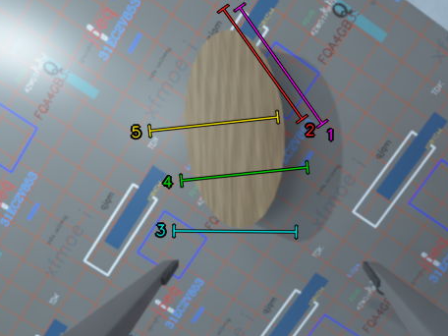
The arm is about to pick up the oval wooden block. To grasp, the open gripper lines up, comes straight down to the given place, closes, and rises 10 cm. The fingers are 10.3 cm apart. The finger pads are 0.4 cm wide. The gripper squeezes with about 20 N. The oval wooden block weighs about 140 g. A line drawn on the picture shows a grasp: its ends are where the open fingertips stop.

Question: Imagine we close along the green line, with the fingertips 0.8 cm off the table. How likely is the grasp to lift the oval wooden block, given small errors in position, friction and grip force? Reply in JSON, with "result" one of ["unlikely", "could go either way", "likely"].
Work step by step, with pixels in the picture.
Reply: Open fingertips: (181, 180) and (307, 167)
Way in: clear.
The fingers overlap it by 2.1 cm from their tips.
Width at the pads: 6.3 cm
Once gripped, the pads press on it about 10° from head-on.
Weight: about 140 g
Center of mass: (237, 132), 3.4 cm horizontally from the middle of where it's gripped
The pads can hold that.
Answer: {"result": "likely"}
